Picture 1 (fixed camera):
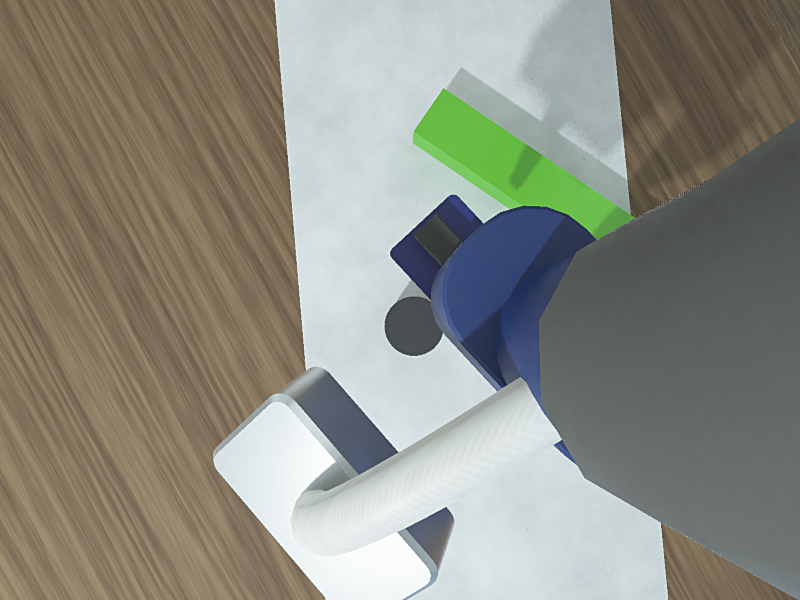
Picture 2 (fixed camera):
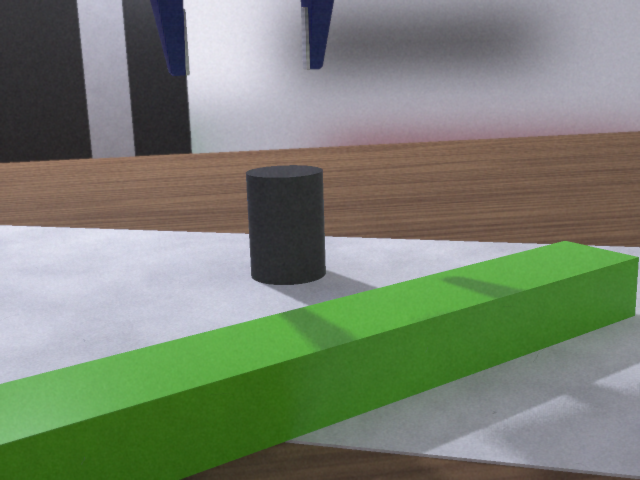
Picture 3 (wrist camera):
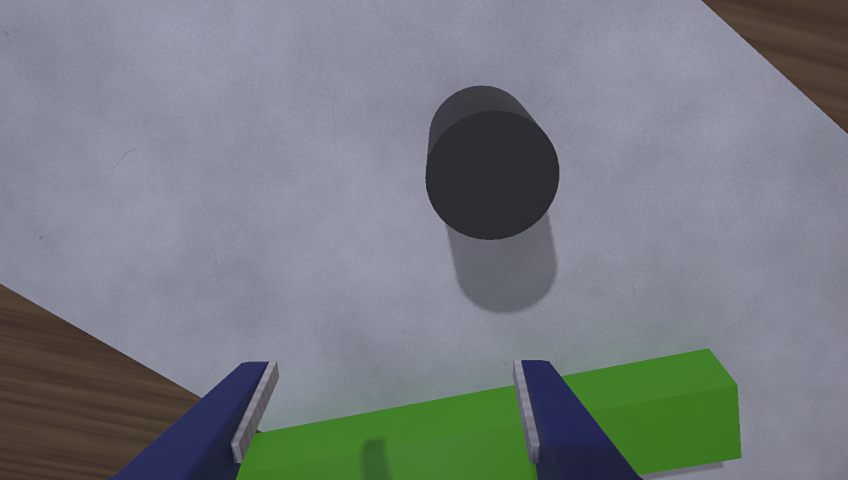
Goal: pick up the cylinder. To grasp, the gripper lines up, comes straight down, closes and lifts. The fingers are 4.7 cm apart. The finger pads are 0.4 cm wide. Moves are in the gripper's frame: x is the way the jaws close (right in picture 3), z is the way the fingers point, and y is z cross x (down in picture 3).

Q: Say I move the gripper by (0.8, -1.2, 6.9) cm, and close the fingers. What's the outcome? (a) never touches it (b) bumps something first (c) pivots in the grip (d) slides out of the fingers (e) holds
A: b

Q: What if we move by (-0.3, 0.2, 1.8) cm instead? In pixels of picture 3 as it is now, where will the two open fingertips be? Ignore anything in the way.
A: (285, 332) and (489, 331)

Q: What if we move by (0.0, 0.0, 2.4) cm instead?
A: (304, 311) and (501, 309)

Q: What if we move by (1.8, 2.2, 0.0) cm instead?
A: (374, 453) and (594, 453)
